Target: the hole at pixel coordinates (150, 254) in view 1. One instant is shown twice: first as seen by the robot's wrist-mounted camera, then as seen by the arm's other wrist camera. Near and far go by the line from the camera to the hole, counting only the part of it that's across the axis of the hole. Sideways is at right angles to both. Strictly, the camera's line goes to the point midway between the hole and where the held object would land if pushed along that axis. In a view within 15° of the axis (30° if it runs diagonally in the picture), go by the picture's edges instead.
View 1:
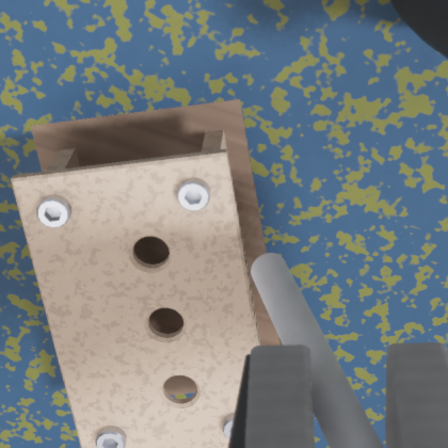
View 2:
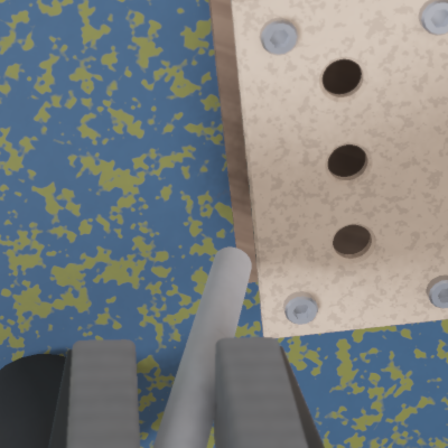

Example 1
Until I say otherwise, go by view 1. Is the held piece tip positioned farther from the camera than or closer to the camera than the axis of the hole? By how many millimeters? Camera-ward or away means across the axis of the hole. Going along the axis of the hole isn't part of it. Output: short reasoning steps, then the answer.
View 1: tip at (267, 267), hole at (150, 254)
View 2: tip at (233, 262), hole at (353, 243)
Let g be the gap along the axis, d the offset away from view 1's camera, and s the offset to the right in view 1
s ≈ 17.2 mm
In view 1 it looks -2.1 mm out along the axis: 0.55 g + 0.83 d - 0.1 s = -2.1
In view 2 it looks -3.7 mm out along the axis: 0.58 g - 0.66 d - 0.48 s = -3.7
Solving: g = 4.2 mm, d = -3.2 mm
Answer: Closer, 3.2 mm
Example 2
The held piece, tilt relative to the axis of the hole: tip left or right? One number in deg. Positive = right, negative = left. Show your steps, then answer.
Tip at (267, 267)
30 mm back along its center line: (340, 414)
If it were straight, that would be at (262, 423)
The difference has a component of 76.5 px right
At about 9.01 px/mm, that's 76.5 / 9.01 = 8.5 mm
Its back end leans asin(8.5 / 30) = 16° that way, so its tip points left
Answer: -16
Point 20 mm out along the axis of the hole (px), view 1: (126, 342)
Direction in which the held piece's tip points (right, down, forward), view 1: [-0.28, -0.30, 0.91]
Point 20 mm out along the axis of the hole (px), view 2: (397, 336)
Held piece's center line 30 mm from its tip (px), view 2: (188, 417)
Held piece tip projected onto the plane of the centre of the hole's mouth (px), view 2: (229, 246)
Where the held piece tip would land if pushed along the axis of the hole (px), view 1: (268, 251)
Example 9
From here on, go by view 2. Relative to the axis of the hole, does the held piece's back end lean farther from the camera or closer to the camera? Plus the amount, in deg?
Closer, 6°
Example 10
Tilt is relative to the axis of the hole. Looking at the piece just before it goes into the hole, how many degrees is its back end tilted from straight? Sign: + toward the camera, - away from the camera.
+6°
